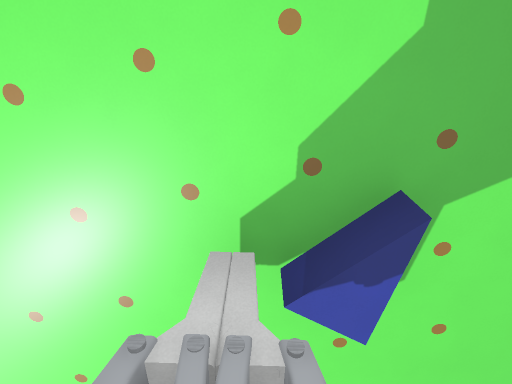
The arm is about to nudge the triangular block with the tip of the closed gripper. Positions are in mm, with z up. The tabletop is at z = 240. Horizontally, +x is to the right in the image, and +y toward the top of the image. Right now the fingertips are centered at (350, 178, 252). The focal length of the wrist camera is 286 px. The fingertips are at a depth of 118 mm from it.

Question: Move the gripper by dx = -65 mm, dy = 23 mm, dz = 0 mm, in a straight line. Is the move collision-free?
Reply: Yes.

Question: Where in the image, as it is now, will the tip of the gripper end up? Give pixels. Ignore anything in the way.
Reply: (62, 226)

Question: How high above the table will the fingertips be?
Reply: 12 mm
